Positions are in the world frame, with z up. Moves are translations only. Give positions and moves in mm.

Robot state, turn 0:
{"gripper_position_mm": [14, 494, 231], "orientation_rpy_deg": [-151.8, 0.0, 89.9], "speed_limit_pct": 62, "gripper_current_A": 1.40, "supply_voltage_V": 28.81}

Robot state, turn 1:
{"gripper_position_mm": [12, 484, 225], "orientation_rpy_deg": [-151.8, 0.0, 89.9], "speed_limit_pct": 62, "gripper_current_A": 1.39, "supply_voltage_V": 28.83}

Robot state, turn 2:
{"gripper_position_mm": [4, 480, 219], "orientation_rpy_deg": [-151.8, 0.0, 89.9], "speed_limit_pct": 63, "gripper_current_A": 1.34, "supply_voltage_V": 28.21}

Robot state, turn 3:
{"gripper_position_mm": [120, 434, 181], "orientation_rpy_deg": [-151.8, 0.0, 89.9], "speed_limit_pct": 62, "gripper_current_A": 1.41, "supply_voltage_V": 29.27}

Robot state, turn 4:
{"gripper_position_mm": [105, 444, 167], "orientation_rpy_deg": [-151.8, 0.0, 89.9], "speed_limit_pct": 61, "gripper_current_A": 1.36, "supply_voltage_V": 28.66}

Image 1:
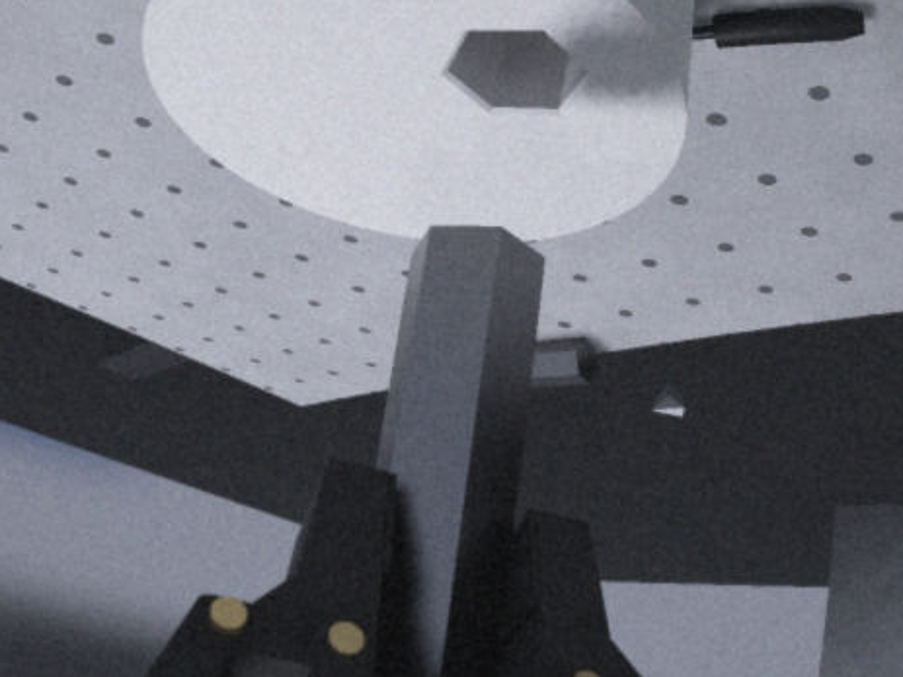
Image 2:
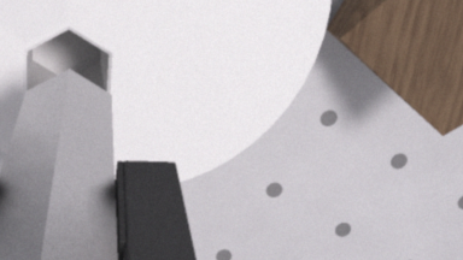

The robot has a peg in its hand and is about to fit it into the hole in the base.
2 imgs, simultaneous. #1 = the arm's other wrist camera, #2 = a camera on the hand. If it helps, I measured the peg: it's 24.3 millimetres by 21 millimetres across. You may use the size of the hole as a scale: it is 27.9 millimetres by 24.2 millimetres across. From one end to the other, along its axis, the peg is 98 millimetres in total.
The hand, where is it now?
[105, 444, 167]
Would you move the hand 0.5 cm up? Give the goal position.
[105, 444, 172]
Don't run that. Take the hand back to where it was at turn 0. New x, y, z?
[14, 494, 231]
